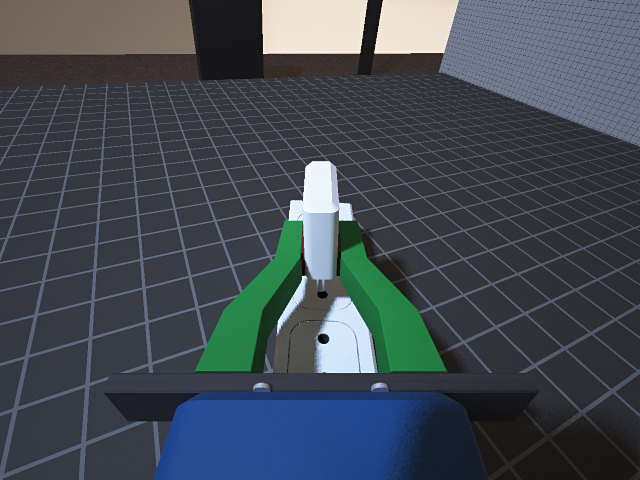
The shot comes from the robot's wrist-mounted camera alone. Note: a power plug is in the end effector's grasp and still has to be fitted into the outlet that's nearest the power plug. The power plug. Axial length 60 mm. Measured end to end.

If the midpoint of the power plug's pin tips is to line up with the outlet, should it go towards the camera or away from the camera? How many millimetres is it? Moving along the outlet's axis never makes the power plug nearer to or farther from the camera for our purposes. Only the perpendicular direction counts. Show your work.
Bottom at (320, 276), outlet at (322, 281)
Gap along the axis ≈ 2.6 mm
Pushed straight in, it lands at (320, 279)
Its miss has a component of 1.5 px away from the camera
Scale that way ≈ 1.34 px/mm
Offset = 1.5 / 1.34 = 1.1 mm
Answer: Towards, 1.1 mm

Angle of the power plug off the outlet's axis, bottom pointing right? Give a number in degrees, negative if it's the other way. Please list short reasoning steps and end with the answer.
Bottom at (320, 276)
50 mm back along its center line: (320, 199)
If it were straight, that would be at (329, 199)
The difference has a component of 9.0 px left
At about 2.21 px/mm, that's 9.0 / 2.21 = 4.1 mm
Its tail end leans asin(4.1 / 50) = 5° that way, so its bottom points right
Answer: 5

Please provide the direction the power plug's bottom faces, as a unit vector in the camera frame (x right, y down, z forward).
[0.00, 0.79, 0.62]

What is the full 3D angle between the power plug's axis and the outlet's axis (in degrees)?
5°

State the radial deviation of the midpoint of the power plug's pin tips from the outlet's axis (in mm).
1.5 mm
